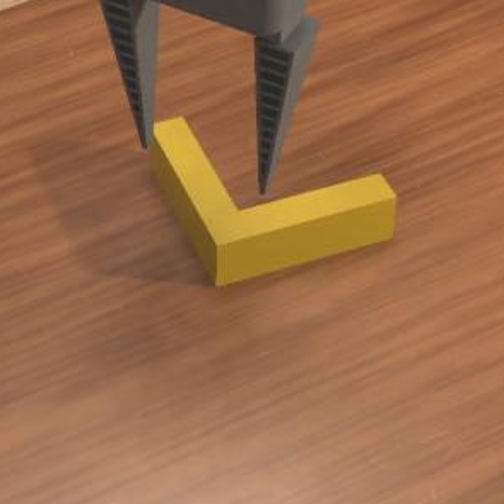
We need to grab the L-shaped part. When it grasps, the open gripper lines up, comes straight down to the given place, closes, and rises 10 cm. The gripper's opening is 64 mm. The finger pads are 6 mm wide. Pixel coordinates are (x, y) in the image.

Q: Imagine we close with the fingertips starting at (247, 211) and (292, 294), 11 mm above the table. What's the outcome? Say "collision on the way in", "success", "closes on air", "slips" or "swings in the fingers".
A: success
